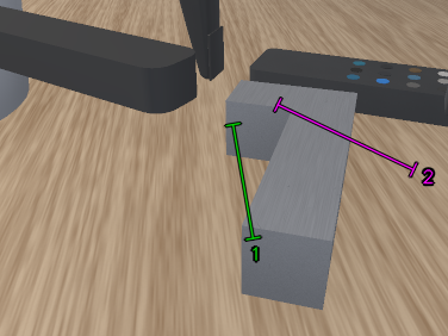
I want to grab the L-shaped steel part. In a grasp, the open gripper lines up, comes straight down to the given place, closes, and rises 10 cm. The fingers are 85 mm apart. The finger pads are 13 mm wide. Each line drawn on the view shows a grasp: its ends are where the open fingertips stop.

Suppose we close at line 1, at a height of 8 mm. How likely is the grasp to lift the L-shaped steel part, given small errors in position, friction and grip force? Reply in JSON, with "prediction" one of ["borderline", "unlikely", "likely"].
{"prediction": "unlikely"}
